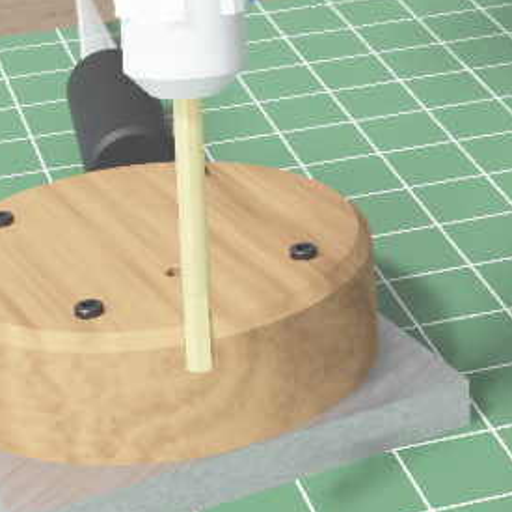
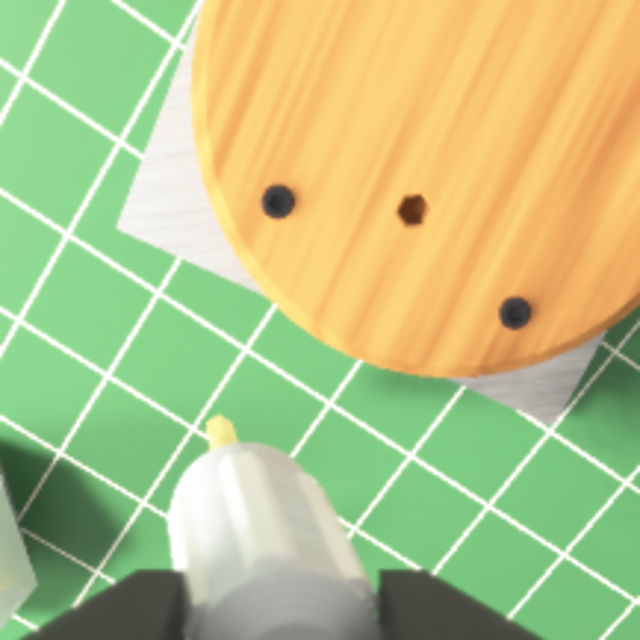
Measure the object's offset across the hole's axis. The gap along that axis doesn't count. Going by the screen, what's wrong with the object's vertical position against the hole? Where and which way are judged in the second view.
It's low
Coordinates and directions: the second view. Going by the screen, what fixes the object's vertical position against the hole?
Bring it higher
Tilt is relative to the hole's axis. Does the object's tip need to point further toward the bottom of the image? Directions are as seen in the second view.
No
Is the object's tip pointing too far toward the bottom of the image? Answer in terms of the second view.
Yes
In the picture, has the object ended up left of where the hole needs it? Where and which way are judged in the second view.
Yes
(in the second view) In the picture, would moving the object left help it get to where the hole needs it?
No
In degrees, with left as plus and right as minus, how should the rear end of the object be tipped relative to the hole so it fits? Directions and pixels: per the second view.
+6°
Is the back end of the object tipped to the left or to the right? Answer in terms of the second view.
right
